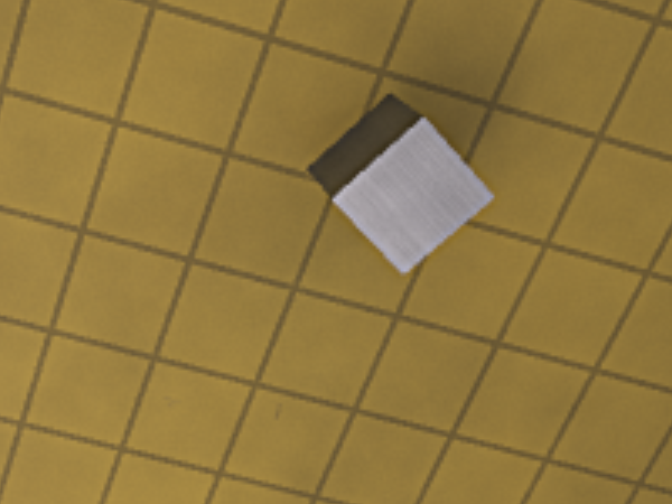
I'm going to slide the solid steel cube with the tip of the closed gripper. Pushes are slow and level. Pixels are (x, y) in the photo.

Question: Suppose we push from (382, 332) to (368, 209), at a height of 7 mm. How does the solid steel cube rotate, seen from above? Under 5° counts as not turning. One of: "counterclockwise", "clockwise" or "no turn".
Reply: clockwise
